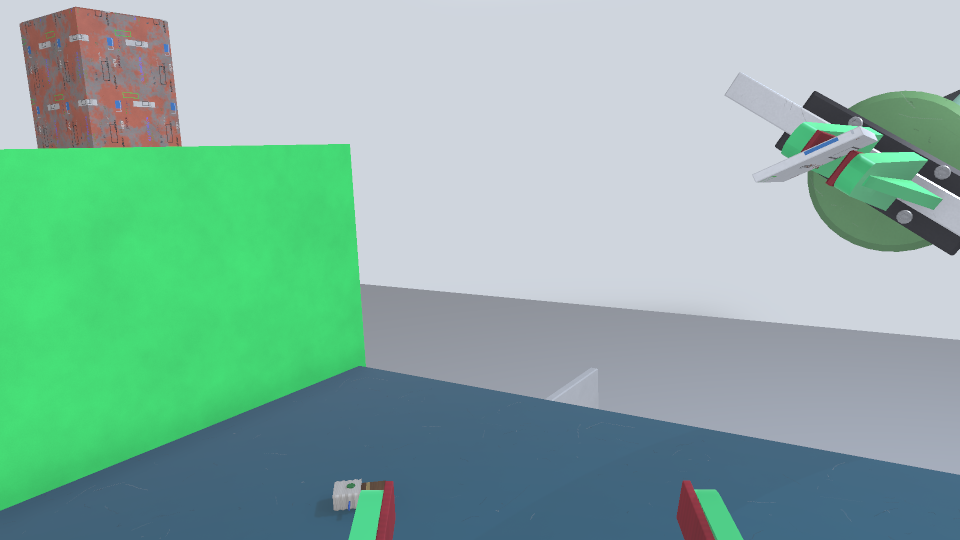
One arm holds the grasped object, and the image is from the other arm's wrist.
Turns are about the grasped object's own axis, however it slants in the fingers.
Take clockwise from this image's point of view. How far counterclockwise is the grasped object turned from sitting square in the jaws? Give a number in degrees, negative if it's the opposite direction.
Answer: -32
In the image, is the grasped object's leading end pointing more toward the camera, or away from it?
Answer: toward
